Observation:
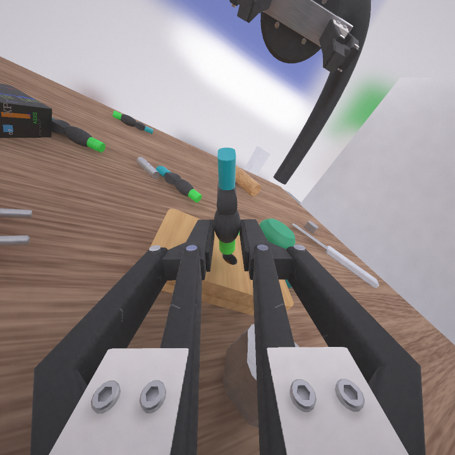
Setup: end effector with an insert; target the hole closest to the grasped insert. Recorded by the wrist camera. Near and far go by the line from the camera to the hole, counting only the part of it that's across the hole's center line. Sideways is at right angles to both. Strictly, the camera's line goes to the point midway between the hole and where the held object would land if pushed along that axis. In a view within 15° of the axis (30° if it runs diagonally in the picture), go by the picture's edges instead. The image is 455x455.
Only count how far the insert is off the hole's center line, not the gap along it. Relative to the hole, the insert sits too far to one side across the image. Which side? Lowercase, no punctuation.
left
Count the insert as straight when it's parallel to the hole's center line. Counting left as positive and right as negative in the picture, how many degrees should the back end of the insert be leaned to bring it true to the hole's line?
-20°
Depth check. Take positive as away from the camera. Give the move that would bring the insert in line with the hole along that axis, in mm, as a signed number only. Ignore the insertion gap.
+5
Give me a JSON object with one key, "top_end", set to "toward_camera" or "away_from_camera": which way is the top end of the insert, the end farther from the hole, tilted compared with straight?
{"top_end": "toward_camera"}
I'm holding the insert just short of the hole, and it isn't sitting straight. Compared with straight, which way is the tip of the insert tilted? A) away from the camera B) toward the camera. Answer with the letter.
A
